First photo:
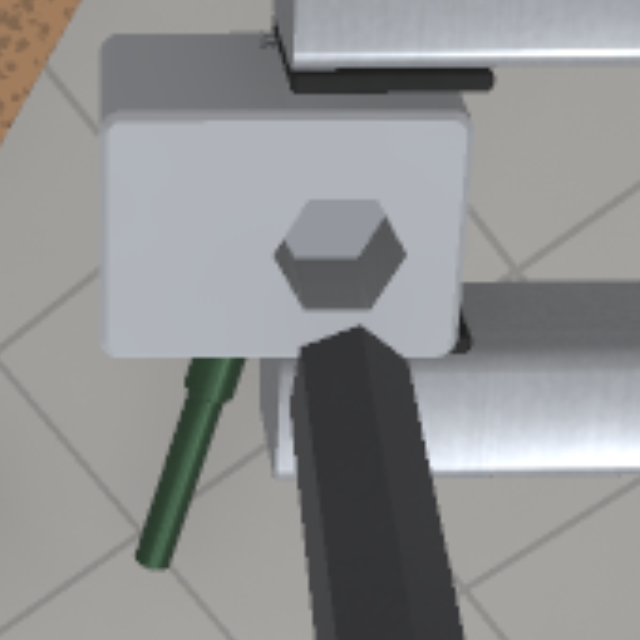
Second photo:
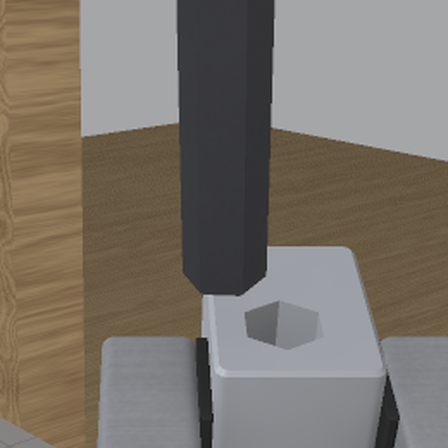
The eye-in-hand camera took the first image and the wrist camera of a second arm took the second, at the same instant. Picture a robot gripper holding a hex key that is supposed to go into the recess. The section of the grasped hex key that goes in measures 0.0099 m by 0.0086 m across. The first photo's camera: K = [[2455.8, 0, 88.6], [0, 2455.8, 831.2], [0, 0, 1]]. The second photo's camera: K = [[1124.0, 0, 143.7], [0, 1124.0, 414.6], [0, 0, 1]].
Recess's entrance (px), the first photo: (340, 255)
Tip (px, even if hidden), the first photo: (347, 379)
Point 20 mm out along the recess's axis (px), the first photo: (361, 354)
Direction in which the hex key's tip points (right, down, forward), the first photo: [0.02, -0.59, 0.81]
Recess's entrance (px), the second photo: (283, 324)
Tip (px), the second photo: (224, 278)
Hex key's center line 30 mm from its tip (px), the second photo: (225, 25)
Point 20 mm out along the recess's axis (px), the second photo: (297, 175)
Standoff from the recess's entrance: 6.9 mm
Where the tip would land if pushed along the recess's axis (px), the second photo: (221, 326)
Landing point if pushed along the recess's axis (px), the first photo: (340, 345)

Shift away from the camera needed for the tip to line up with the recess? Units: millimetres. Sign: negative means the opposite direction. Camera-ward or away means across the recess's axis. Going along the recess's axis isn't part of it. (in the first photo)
-7.5

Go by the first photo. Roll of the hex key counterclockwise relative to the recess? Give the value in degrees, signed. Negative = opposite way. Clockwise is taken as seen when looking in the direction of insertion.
22

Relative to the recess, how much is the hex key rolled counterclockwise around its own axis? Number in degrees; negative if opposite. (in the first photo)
22

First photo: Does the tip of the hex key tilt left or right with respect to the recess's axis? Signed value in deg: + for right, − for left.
1

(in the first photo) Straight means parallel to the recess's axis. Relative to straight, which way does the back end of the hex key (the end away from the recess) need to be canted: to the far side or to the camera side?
Camera side

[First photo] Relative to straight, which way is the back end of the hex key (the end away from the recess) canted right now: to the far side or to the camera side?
Far side

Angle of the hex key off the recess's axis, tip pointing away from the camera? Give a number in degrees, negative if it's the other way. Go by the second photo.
0

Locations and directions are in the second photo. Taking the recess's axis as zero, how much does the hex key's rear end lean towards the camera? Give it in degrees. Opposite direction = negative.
0

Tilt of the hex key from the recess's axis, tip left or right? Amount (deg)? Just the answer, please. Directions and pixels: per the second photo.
Right, 2°

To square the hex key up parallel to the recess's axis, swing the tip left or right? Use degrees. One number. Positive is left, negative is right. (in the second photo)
2
